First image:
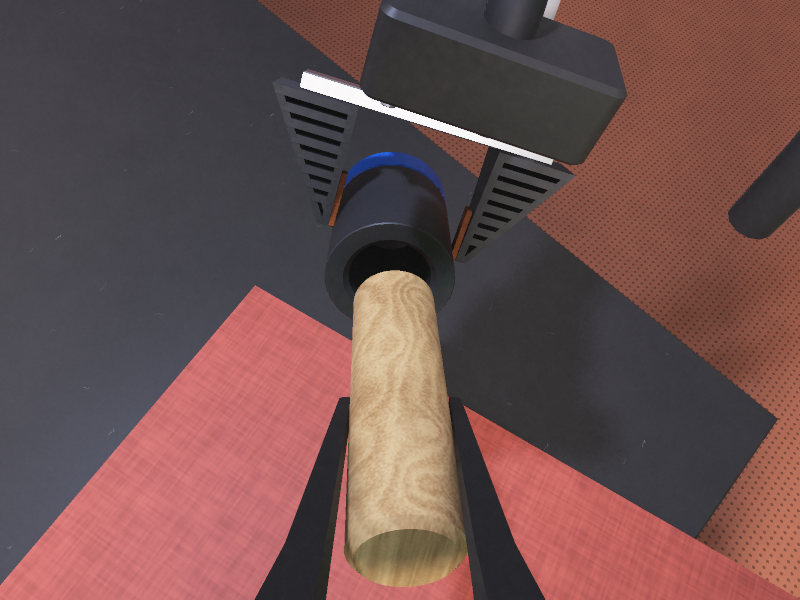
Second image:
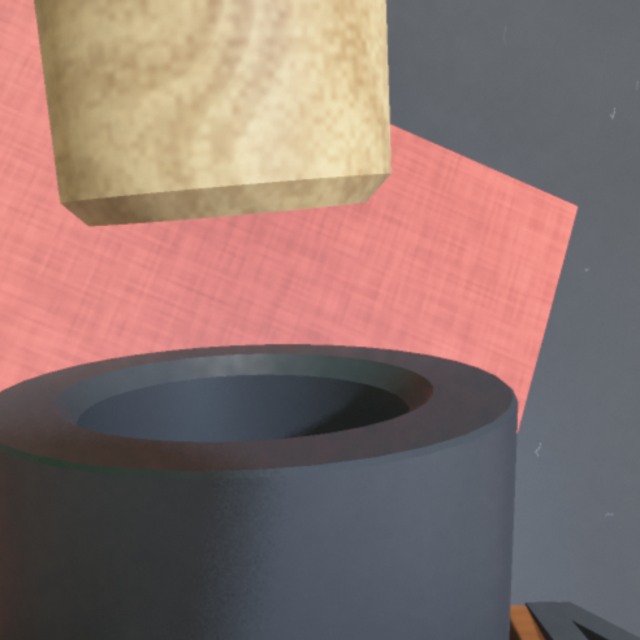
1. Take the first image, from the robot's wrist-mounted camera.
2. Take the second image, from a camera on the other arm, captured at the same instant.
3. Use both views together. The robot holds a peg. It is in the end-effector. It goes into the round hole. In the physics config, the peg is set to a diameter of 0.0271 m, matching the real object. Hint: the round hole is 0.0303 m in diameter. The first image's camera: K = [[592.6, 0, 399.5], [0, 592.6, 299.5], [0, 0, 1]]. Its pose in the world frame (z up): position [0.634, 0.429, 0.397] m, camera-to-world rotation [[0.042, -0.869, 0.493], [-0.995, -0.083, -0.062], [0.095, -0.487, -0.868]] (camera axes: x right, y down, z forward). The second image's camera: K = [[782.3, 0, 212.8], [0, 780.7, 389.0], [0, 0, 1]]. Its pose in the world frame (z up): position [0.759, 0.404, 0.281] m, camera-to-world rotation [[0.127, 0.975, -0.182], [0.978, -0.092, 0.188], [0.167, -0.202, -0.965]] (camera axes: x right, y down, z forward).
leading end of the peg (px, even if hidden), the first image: [393, 300]
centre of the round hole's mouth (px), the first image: [389, 280]
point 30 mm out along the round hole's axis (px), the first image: [388, 333]
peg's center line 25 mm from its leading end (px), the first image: [396, 349]
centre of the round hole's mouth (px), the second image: [240, 387]
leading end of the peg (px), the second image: [226, 213]
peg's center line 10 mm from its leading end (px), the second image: [216, 87]
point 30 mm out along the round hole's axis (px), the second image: [226, 39]
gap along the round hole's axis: 15.8 mm
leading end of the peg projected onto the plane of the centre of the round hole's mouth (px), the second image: [234, 396]
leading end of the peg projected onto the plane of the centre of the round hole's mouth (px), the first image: [394, 274]
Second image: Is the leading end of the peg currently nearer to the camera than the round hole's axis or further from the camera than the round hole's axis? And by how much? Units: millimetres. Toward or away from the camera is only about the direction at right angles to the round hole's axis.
3.1 mm nearer
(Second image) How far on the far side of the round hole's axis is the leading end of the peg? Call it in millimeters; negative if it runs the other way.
-3.1
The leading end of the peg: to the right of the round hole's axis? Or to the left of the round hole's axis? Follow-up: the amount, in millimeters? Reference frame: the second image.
0.6 mm left
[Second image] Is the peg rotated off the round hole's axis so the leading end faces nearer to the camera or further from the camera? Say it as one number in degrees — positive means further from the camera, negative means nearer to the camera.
+1
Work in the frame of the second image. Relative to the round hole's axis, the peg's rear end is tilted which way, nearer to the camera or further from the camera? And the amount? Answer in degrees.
1 deg nearer
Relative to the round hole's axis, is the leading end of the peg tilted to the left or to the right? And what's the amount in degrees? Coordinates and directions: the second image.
2 deg right
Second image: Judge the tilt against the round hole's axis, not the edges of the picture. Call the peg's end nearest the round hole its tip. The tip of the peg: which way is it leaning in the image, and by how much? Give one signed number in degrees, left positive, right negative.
-2°
